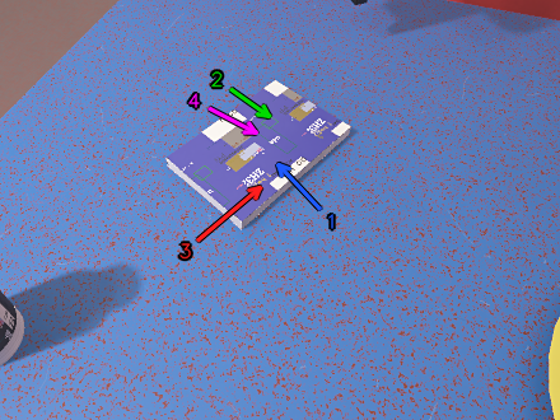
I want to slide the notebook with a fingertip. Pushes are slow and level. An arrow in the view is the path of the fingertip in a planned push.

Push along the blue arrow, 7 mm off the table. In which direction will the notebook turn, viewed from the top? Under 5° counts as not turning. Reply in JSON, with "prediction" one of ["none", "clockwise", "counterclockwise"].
{"prediction": "none"}
